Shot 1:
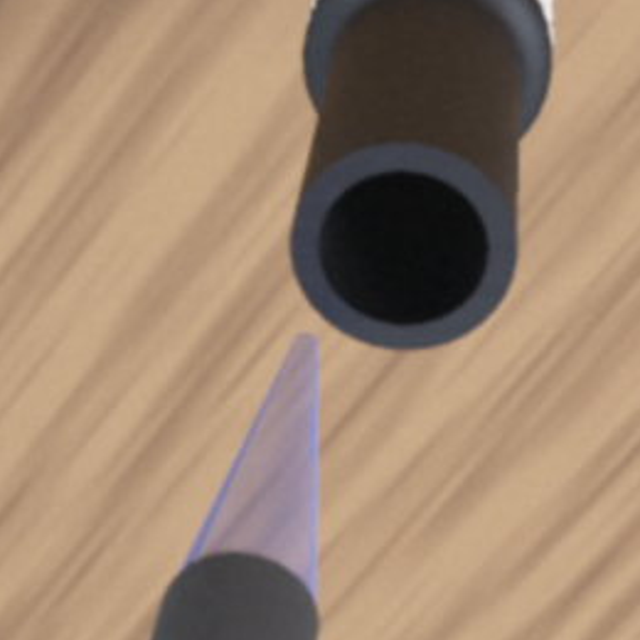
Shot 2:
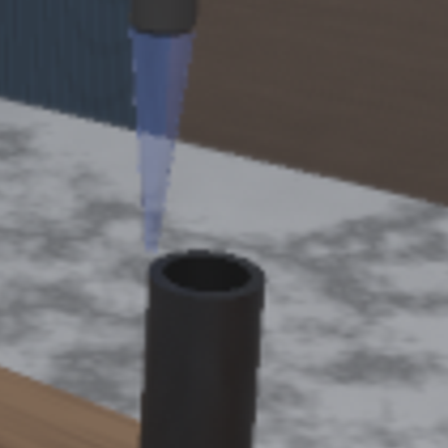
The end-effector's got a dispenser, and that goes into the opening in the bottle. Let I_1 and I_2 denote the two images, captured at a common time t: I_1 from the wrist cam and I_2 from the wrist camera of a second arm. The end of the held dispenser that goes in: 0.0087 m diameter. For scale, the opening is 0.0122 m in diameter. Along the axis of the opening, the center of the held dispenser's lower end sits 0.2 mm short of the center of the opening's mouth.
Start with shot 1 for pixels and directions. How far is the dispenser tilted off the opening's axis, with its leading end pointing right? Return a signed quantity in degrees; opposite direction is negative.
1

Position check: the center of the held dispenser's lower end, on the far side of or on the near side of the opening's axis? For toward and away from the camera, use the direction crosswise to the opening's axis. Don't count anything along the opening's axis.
Far side

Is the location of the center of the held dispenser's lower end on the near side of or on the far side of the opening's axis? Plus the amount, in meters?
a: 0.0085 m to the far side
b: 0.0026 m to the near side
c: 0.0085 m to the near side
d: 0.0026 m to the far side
a

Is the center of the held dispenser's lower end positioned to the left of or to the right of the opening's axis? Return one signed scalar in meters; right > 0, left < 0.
-0.0058

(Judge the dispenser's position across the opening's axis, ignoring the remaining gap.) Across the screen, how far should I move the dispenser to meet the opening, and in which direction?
5.8 mm to the right
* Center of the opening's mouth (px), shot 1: (403, 249)
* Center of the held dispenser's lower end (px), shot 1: (305, 342)
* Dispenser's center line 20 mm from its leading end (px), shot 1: (270, 490)
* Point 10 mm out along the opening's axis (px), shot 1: (395, 314)
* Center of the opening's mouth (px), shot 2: (206, 273)
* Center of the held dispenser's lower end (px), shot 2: (150, 250)
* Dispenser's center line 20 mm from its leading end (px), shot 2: (157, 118)
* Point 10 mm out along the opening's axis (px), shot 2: (210, 207)
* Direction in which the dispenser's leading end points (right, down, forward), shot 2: [-0.02, 0.95, 0.33]
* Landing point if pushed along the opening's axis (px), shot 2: (150, 251)
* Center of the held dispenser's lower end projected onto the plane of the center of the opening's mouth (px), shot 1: (306, 341)
